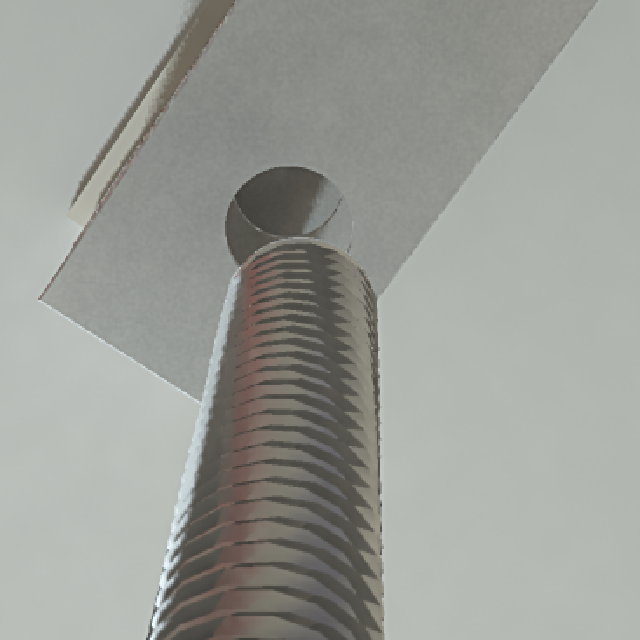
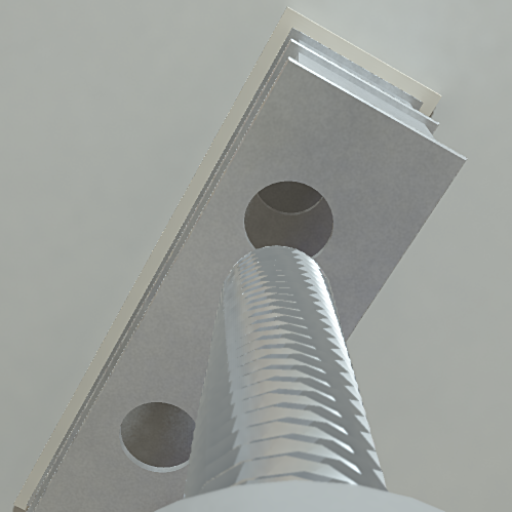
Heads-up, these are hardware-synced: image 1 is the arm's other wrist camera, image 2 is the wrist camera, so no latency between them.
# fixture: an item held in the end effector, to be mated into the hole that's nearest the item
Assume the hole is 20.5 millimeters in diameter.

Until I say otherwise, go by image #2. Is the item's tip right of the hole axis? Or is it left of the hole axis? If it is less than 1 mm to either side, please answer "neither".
Left
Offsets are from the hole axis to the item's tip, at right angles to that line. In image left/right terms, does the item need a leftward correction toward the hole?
No
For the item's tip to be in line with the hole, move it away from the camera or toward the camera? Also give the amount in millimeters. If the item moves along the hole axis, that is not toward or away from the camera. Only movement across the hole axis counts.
Away, 0.5 mm
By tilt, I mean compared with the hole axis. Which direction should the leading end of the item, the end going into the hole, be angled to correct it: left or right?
right
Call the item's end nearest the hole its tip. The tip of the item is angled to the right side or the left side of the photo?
It is angled to the left side.
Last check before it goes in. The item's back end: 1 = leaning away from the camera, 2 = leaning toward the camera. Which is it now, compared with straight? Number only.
2
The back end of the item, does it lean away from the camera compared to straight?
No
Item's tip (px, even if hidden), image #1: (302, 304)
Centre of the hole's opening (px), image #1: (289, 229)
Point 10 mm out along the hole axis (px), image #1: (289, 244)
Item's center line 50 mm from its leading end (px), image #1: (280, 506)
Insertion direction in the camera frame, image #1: [-0.03, -0.28, 0.96]
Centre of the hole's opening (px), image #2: (288, 224)
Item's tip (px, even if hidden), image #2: (276, 297)
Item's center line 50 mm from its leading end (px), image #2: (281, 423)
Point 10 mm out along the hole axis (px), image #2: (287, 239)
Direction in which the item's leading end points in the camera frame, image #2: [0.00, -0.18, 0.98]
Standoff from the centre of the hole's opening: 41.3 mm
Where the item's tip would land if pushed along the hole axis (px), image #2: (281, 221)
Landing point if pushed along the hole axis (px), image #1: (298, 233)
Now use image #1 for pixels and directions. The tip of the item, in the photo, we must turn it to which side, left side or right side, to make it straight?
left
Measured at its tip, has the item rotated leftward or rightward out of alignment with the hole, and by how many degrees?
Rightward, 3°
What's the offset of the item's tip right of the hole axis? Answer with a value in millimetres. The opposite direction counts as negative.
1.4
